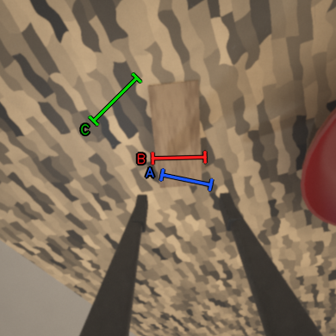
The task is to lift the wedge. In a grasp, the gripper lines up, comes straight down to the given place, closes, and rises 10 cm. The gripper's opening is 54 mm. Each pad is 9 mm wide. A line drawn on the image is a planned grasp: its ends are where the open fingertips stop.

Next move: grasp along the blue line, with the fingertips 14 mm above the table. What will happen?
A finger hits the wedge on the way in.
